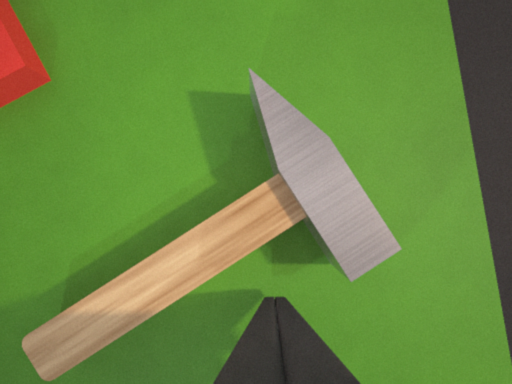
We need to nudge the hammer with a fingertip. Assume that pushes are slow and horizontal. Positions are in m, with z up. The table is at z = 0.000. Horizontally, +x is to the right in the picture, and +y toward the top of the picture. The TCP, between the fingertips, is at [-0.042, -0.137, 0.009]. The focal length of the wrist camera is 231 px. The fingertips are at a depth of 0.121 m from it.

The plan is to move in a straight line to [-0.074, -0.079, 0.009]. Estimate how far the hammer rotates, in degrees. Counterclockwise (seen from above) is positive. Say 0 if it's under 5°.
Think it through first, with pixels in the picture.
The push goes from [274, 299] to [214, 187].
In the picture, it goes mostly up.
The center of mass is at [304, 193].
The push's line passes left of the center of mass.
Pushing up, left of the center of mass, turns it clockwise.
Answer: -39

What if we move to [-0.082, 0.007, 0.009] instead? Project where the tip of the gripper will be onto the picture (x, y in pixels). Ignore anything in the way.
[200, 28]

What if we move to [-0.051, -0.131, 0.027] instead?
[257, 304]

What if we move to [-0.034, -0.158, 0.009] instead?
[290, 339]
